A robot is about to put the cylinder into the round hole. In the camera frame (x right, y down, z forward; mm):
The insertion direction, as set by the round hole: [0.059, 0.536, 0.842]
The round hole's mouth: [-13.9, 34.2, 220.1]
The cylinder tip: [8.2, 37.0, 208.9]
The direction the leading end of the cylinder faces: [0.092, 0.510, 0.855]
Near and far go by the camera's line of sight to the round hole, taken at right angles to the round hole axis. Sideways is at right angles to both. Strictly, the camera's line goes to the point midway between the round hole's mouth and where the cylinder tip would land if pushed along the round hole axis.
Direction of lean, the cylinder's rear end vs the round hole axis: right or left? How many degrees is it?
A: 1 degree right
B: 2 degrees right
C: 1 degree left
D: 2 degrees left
D

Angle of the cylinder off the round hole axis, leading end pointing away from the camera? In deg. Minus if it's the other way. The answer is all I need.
1

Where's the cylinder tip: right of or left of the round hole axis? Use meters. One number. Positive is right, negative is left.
0.0207

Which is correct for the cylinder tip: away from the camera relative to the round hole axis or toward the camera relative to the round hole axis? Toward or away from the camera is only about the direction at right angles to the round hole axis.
toward
